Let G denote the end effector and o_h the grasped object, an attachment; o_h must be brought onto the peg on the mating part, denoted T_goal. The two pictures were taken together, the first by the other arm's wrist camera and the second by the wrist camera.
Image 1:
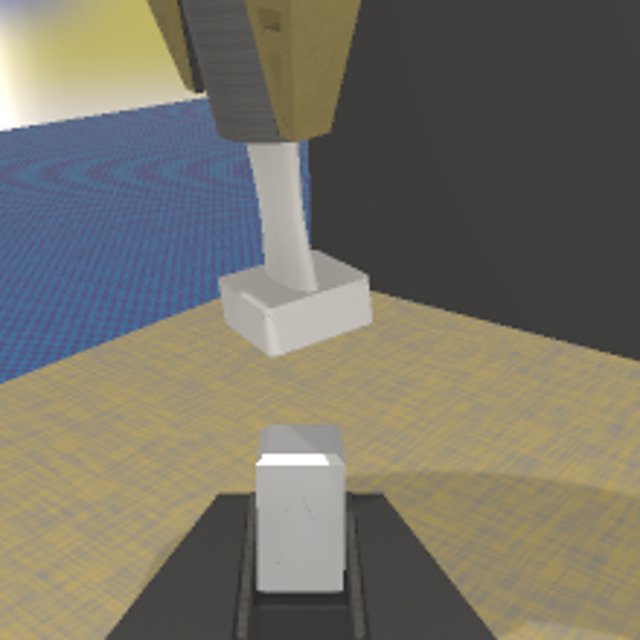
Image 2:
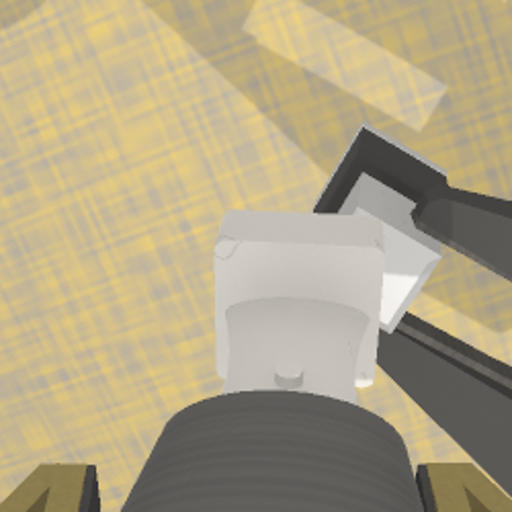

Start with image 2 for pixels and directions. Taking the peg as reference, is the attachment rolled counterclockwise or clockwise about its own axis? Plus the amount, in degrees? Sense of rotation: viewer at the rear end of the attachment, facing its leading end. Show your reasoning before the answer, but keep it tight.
Across its leading end, its midline runs from [223, 278] to [378, 286]
Matched to the peg, that would run from [231, 247] to [367, 316]
So it's rolled about 27° counterclockwise
Answer: Counterclockwise, 27 degrees
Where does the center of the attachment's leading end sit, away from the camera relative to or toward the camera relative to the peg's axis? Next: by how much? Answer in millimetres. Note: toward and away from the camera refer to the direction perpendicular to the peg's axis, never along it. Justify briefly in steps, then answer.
Image 2: leading end at [300, 282], peg at [374, 275]
Image 1: leading end at [297, 322], peg at [300, 438]
Let g be the gap along the axis, d the offset away from image 2's camera, and s the offset to the right in image 2
s ≈ -10.2 mm
In image 2 it looks 1.6 mm out along the axis: 0.32 g + 0.94 d + 0.1 s = 1.6
In image 1 it looks 20.7 mm out along the axis: 0.91 g - 0.15 d - 0.38 s = 20.7
Solving: g = 17.9 mm, d = -3.3 mm
Answer: Toward, 3.3 mm
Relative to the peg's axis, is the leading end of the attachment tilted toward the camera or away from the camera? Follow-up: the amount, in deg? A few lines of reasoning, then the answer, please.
If it were straight, the attachment would be seen about 20° from end-on
It's seen about 30° from end-on
Its rear end leans 30 - 20 = 10° away from the camera, so its leading end points toward the camera
Answer: Toward, 10 degrees
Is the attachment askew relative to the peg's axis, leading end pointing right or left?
Left
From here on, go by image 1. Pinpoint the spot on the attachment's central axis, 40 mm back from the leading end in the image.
[264, 101]
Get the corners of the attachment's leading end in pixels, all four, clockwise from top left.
[223, 322], [319, 291], [376, 323], [271, 359]
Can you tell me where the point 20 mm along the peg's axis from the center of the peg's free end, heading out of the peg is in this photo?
[300, 329]
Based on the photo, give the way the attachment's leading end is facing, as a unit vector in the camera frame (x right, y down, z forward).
[0.13, 0.92, 0.38]
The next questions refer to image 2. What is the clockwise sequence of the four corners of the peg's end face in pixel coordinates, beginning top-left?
[361, 223], [428, 263], [387, 324], [321, 287]
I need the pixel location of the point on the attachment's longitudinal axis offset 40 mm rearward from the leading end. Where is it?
[279, 480]
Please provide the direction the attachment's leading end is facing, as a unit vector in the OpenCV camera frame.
[0.11, -0.52, 0.85]
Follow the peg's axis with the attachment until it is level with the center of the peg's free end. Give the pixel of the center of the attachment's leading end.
[311, 242]
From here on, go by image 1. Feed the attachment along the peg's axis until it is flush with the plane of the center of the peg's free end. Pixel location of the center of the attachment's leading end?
[297, 415]
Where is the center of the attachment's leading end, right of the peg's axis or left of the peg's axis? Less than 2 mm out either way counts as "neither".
neither
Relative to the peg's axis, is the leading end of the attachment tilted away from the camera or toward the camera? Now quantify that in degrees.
Away, 7 degrees
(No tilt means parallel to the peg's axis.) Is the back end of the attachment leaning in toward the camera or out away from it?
toward
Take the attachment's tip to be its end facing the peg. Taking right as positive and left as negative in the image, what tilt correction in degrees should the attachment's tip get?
-8°
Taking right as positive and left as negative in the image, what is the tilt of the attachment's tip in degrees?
8°
